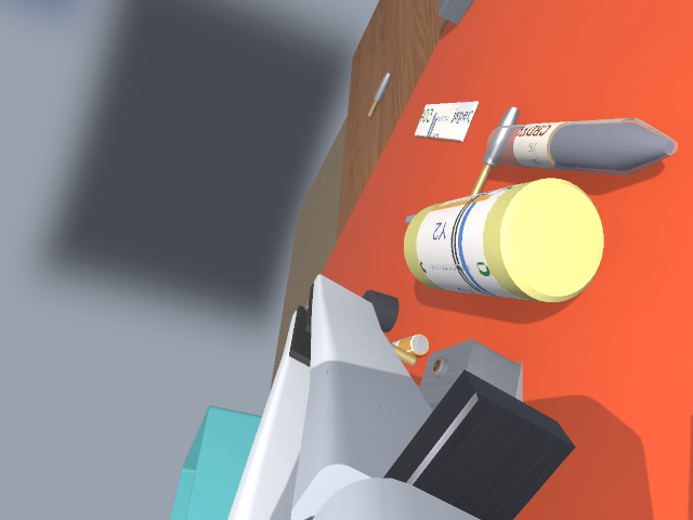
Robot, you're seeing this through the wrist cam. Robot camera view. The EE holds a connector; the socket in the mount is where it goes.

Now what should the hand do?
Move the connector 2.6 mm up in the image and 3.2 mm away from the camera. Then push it straight in.

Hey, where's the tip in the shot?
(414, 362)

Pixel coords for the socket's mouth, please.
(436, 365)

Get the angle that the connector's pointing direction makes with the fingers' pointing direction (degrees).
90

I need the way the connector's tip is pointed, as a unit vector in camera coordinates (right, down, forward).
[0.85, 0.49, 0.17]

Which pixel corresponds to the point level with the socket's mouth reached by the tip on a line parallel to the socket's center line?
(436, 373)

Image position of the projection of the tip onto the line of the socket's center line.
(414, 354)
